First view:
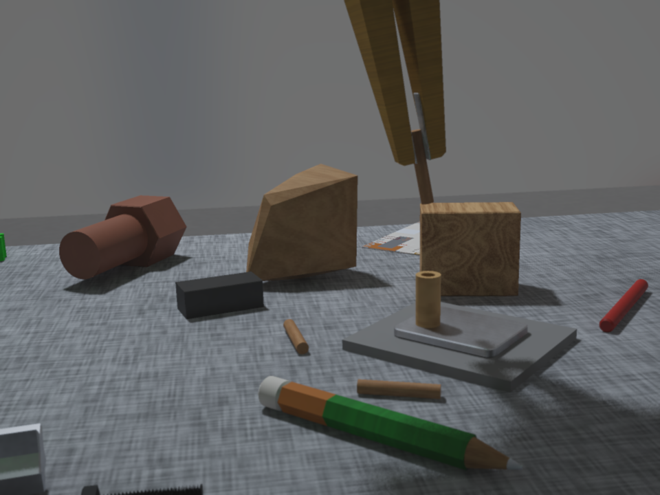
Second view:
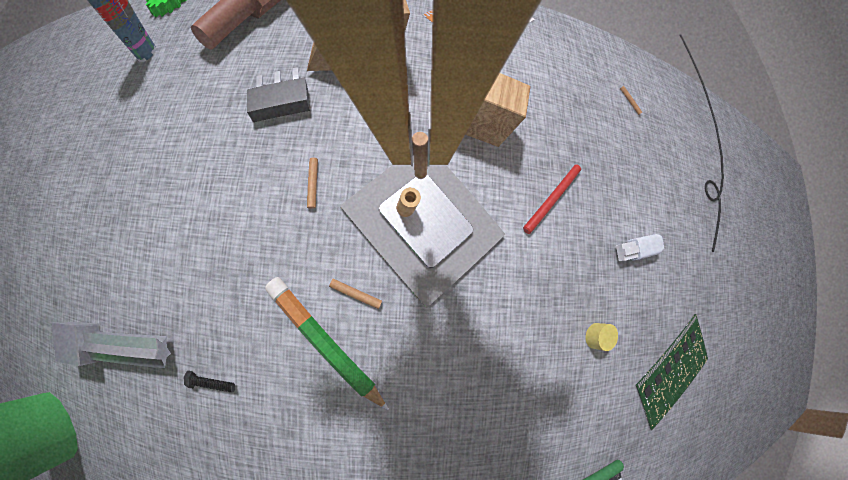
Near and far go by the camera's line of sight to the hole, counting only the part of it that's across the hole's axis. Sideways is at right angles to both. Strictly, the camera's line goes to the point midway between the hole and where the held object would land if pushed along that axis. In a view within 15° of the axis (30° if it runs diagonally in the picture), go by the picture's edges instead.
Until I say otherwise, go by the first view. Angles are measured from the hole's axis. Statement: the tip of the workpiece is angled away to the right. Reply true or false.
true
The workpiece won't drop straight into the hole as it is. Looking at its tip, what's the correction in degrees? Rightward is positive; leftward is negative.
-10°
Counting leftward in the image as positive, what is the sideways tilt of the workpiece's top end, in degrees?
10°
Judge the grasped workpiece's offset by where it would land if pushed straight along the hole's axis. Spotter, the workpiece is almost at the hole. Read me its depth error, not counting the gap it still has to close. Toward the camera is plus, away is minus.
-1.3 mm
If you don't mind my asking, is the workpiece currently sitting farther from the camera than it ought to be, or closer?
farther
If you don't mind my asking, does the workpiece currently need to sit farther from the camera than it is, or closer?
closer
